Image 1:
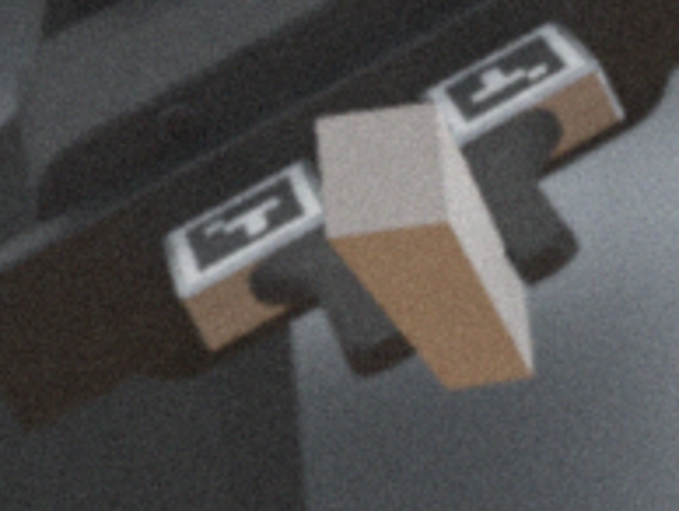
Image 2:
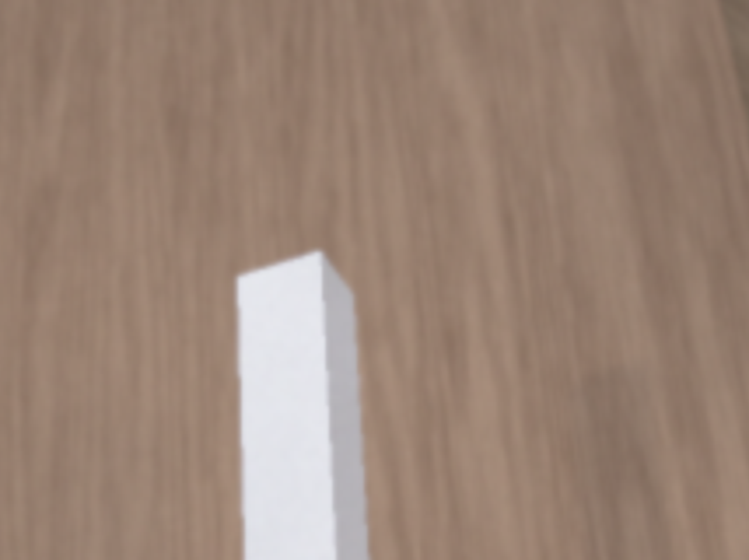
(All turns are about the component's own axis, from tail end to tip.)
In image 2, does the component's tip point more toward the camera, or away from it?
away
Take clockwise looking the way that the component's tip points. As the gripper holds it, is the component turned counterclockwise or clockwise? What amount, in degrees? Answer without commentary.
counterclockwise, 22.3°
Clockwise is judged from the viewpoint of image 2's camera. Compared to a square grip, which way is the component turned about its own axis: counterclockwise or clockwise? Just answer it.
counterclockwise
